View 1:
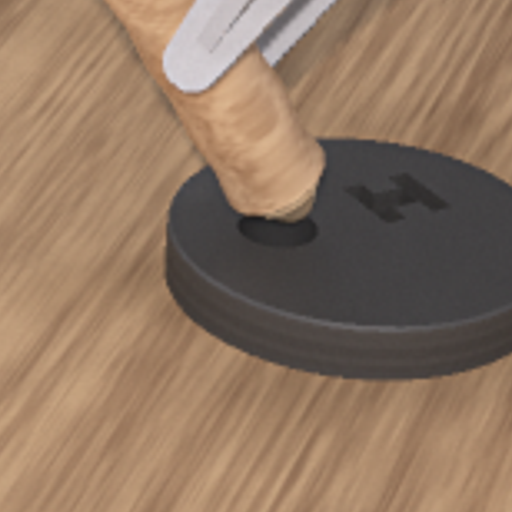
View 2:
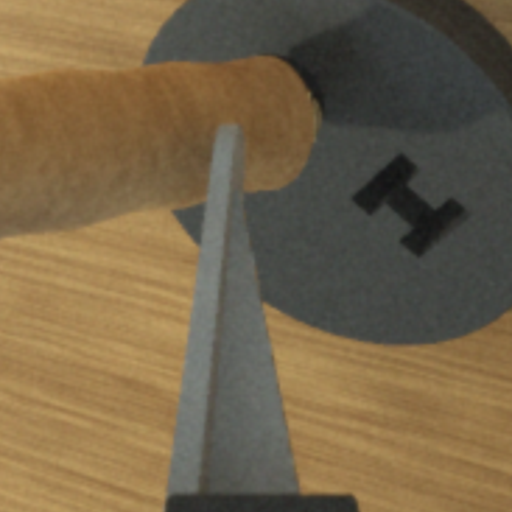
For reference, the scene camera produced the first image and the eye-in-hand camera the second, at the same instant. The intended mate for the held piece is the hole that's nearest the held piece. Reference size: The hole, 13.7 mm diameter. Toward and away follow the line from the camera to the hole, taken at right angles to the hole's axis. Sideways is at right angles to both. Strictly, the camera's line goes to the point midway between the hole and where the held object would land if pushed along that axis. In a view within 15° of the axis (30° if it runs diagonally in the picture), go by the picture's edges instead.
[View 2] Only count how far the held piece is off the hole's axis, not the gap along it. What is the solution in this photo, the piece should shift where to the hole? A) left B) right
A

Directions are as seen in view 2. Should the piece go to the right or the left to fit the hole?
It should go to the left.

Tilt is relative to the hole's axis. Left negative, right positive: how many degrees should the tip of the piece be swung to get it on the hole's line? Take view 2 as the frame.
-30°

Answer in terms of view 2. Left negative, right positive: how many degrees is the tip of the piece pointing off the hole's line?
30°

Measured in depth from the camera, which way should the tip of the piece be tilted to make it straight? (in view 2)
Toward the camera

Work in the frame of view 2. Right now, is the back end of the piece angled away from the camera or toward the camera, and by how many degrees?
Toward the camera, 11 degrees

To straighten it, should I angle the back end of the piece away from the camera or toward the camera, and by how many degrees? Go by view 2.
Away from the camera, 11 degrees
